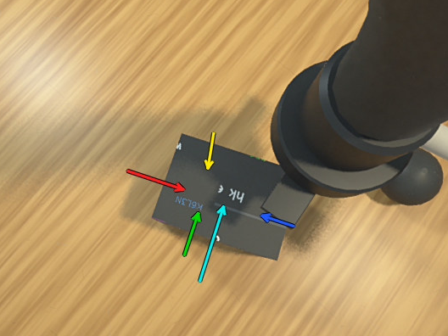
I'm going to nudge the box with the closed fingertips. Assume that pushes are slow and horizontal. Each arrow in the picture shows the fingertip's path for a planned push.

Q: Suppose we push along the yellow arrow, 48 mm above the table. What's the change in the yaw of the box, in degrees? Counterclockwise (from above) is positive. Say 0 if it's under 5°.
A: 13
